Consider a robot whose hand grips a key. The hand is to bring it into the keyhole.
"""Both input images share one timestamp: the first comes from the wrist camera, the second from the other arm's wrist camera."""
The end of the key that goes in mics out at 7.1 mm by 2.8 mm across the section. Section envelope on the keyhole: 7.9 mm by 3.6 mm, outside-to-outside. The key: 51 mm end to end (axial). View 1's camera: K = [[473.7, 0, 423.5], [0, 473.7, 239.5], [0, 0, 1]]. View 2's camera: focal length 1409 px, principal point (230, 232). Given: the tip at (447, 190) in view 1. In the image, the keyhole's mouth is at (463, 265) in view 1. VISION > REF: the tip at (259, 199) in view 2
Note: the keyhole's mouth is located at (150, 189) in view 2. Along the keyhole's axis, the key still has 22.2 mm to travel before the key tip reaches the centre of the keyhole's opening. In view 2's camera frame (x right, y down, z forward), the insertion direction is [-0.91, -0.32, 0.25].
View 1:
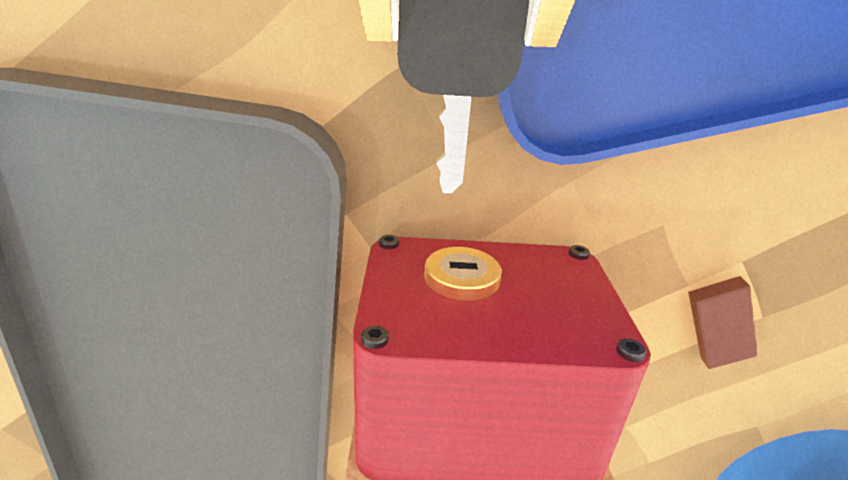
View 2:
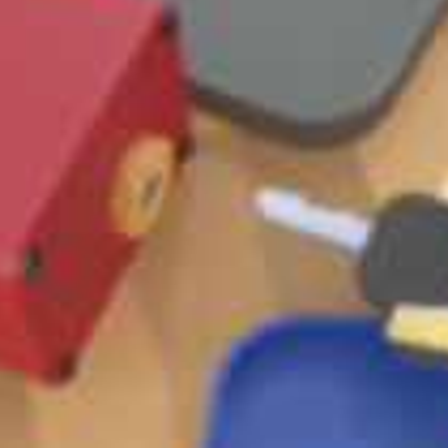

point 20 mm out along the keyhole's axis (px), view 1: (471, 200)
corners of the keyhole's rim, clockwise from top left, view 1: (449, 261), (477, 263), (478, 269), (449, 268)
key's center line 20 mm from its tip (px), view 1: (454, 111)
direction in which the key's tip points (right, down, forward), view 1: [-0.06, 0.89, 0.46]
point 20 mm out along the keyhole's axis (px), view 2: (237, 219)
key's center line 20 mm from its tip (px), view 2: (349, 231)
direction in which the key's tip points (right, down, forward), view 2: [-0.91, -0.34, 0.22]
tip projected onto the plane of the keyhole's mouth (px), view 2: (163, 166)
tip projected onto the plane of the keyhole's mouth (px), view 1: (440, 264)
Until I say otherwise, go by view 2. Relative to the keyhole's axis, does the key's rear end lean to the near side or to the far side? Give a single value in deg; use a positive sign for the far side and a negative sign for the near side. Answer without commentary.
2
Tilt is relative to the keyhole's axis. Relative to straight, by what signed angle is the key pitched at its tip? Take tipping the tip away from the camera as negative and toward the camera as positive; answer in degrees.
+2°
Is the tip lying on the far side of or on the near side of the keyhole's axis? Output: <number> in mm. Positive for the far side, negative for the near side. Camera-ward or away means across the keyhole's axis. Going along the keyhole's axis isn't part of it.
3.2
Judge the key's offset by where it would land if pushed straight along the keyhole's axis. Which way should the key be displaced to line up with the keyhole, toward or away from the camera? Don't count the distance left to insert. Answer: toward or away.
toward
